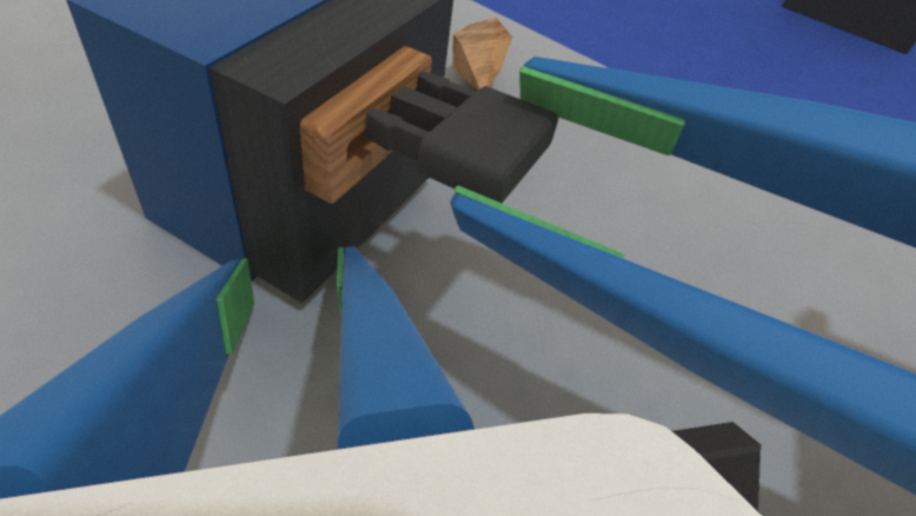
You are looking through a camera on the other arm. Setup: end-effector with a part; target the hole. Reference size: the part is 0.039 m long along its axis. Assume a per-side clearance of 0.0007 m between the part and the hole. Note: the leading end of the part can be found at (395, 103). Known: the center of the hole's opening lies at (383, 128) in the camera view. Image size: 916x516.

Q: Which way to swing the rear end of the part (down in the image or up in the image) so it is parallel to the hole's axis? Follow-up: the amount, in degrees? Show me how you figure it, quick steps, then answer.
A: Leading end at (395, 103)
30 mm back along its center line: (496, 145)
If it were straight, that would be at (495, 147)
The difference has a component of 2.5 px up in the image
At about 4.11 px/mm, that's 2.5 / 4.11 = 0.6 mm
Its rear end leans asin(0.6 / 30) = 1° that way, so its leading end points down in the image
Final answer: Down, 1 deg
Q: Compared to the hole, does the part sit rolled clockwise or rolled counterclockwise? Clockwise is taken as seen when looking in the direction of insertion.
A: Clockwise
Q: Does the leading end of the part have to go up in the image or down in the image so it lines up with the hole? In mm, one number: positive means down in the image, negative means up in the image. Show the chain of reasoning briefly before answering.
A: Leading end at (395, 103), hole at (383, 128)
Gap along the axis ≈ 0.4 mm
Pushed straight in, it lands at (394, 102)
Its miss has a component of 27.7 px up in the image
Scale that way ≈ 3.82 px/mm
Offset = 27.7 / 3.82 = 7.3 mm
Final answer: 7.3
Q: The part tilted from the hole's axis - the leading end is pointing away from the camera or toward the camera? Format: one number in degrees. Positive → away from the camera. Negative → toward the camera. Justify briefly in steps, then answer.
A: If it were straight, the part would be seen about 64° from end-on
It's seen about 64° from end-on
Its rear end leans 64 - 64 = 0°
Final answer: 0
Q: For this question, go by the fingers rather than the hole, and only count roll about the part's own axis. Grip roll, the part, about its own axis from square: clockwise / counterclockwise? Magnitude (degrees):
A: Clockwise, 30 deg
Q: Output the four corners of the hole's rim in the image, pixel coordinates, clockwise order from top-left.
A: (346, 144), (417, 87), (415, 114), (347, 172)
